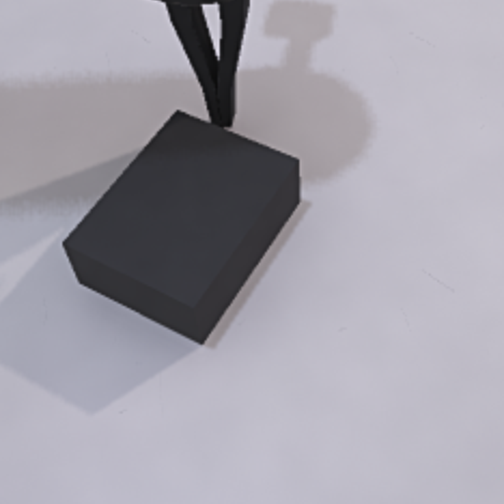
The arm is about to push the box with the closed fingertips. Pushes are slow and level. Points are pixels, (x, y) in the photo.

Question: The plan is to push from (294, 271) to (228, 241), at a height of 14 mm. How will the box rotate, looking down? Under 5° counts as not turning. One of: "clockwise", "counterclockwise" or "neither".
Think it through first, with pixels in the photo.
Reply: In the photo, it goes mostly left.
The center of mass is at (188, 221).
The push's line passes through the center of mass.
Pushing left, through the center of mass, slides it with almost no turn.
Answer: neither
